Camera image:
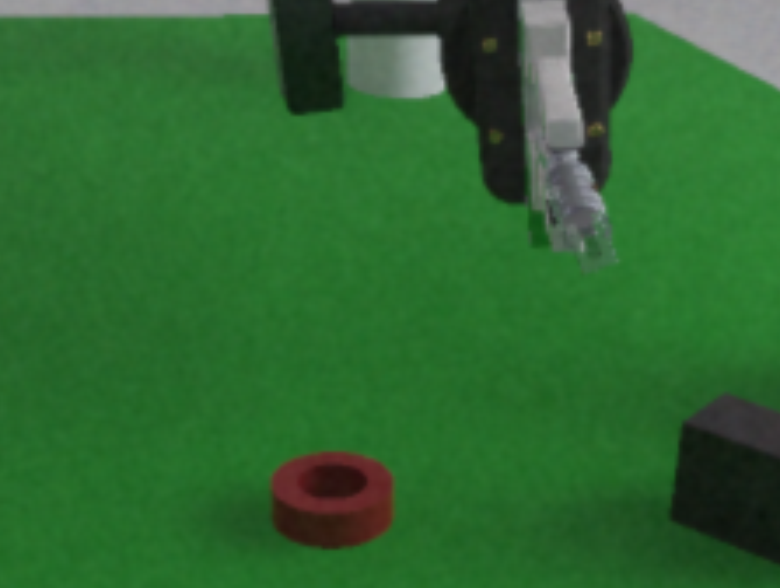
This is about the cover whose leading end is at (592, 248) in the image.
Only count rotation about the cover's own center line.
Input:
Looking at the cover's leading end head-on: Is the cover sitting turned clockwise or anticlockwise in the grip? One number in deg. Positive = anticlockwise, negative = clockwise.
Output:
17.9

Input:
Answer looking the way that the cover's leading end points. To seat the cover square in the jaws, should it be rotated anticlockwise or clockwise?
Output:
Anticlockwise
